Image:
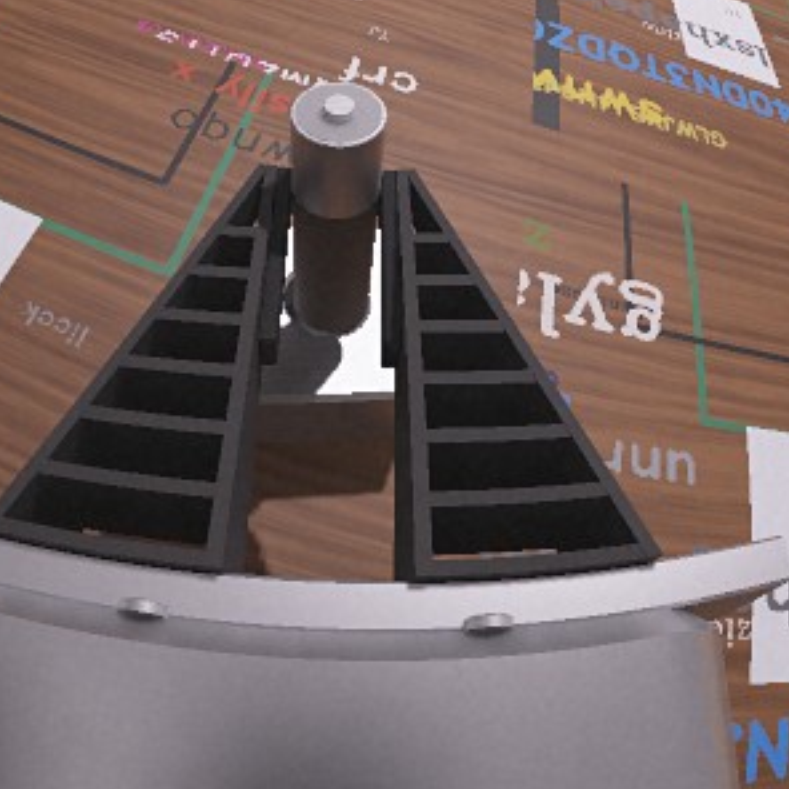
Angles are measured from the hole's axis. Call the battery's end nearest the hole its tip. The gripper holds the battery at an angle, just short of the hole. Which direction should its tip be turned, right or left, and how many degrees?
Left, 10 degrees
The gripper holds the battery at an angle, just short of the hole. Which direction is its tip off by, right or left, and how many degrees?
Right, 10 degrees
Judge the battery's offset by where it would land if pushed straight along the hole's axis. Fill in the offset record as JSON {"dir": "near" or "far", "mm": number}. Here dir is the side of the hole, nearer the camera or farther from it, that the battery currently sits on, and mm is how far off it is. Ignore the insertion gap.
{"dir": "near", "mm": 6.0}
